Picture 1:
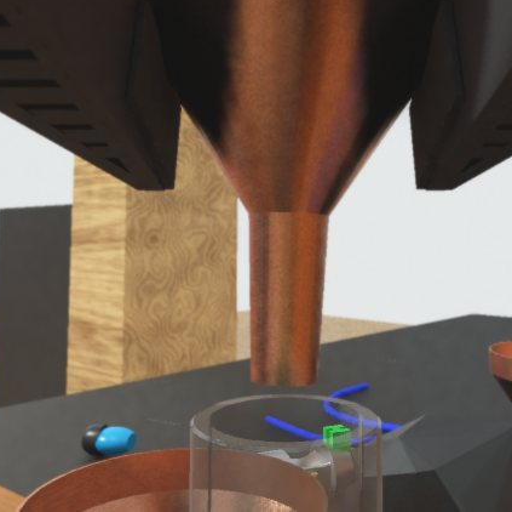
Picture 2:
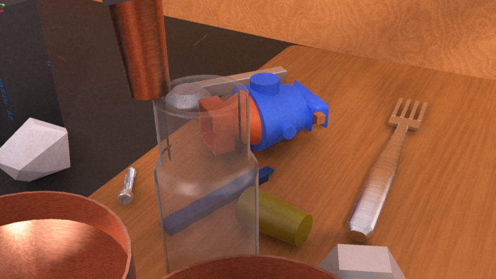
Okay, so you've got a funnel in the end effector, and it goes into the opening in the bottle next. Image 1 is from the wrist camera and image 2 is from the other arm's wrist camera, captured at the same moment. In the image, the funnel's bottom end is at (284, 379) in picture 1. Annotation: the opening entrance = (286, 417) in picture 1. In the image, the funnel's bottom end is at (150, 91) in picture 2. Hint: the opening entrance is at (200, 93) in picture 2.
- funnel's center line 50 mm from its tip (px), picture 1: (293, 62)
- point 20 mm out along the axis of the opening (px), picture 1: (286, 264)
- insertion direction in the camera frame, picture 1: [0.00, 1.00, -0.09]
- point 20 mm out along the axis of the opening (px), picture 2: (195, 18)
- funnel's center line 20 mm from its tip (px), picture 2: (136, 13)
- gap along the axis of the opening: 2.0 mm
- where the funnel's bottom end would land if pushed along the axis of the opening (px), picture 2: (151, 98)
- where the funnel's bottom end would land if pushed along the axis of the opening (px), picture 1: (284, 393)
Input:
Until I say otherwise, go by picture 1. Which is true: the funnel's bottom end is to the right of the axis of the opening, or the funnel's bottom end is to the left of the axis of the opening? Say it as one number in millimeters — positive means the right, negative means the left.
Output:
-0.3
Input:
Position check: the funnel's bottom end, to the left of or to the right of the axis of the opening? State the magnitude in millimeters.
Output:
left, 0.3 mm
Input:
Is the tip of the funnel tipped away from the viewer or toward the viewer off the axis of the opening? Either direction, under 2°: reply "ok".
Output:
toward
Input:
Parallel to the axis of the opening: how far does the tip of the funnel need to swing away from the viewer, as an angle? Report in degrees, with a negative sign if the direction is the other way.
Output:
3
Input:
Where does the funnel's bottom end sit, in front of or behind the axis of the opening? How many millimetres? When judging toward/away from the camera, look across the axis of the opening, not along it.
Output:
behind, 12.8 mm
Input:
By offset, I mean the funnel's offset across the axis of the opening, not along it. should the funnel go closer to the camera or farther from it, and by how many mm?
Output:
closer to the camera, 12.8 mm
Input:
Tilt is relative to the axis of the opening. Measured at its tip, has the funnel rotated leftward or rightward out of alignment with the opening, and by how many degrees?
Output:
Leftward, 2°
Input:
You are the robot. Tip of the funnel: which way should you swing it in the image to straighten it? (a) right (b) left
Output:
a
